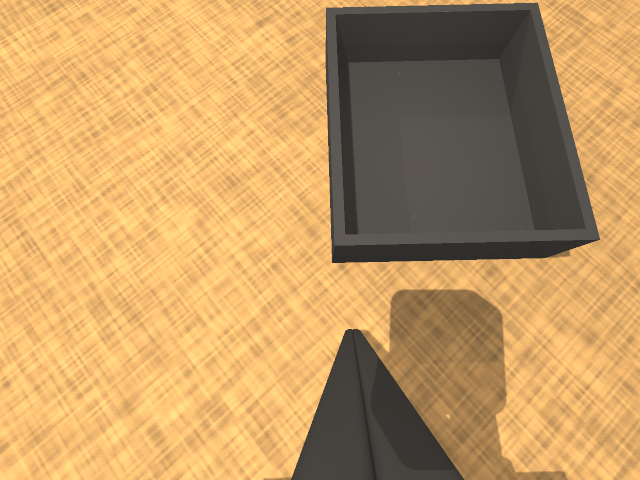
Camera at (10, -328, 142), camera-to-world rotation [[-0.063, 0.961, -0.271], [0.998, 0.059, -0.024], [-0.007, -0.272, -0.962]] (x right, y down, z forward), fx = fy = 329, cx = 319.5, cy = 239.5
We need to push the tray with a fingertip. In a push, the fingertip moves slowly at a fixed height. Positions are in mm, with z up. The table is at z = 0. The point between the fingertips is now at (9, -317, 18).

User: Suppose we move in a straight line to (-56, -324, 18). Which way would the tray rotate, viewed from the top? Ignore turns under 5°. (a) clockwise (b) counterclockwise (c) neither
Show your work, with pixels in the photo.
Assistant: The push goes from (352, 332) to (341, 169).
In the photo, it goes mostly up.
The center of mass is at (431, 138). Projected to the push's height, it's at (437, 129).
The push's line passes left of the center of mass.
Pushing up, left of the center of mass, turns it clockwise.
Answer: a
